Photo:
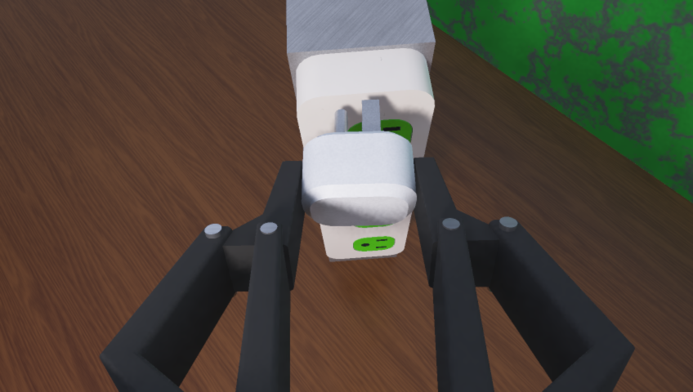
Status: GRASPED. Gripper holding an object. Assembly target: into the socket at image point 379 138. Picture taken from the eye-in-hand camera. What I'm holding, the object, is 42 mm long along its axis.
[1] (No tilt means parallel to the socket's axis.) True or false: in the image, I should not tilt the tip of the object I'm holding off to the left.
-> False
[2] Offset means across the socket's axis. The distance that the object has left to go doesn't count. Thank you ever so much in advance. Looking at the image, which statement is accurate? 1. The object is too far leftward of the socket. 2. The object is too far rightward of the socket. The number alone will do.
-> 1
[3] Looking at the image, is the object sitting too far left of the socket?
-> Yes
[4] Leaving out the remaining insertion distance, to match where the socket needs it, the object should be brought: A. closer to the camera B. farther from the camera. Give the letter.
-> B
